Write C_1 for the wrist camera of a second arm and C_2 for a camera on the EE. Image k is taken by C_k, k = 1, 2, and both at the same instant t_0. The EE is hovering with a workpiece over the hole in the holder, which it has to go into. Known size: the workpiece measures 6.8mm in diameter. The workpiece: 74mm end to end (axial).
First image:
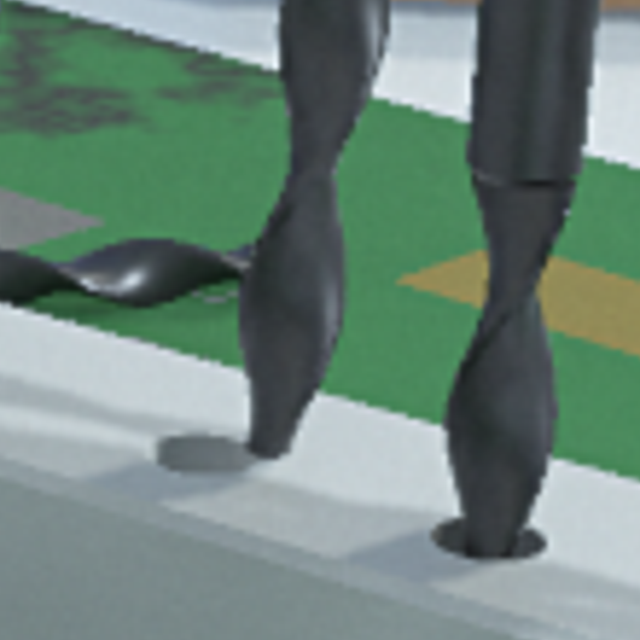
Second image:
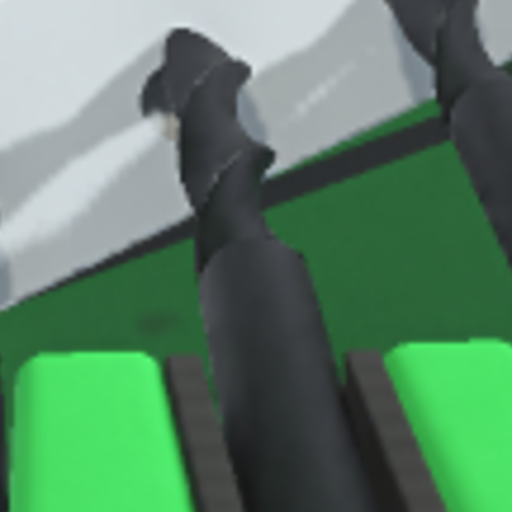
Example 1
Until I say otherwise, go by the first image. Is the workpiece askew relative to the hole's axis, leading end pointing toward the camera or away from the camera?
Toward

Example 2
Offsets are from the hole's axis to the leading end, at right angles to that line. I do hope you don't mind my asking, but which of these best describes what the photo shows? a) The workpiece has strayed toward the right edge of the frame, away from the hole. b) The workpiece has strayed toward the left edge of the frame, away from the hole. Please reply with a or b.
a

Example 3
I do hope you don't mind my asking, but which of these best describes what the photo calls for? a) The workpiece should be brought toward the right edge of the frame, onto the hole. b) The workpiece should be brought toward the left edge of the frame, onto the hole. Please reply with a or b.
b

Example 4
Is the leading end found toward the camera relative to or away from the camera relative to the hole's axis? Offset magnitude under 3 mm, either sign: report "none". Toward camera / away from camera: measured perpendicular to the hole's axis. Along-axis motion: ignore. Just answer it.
none

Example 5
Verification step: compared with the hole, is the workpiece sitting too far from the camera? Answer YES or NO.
YES
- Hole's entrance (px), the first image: (203, 454)
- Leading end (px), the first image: (270, 445)
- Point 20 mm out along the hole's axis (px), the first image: (218, 140)
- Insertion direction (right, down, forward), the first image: [-0.05, 0.86, 0.51]
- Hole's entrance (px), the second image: (185, 101)
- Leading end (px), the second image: (203, 57)
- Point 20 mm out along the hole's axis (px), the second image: (216, 237)
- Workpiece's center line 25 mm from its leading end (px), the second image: (232, 183)
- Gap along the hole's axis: 1 mm
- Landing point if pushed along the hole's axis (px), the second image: (202, 54)
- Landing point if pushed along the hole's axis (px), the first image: (269, 453)
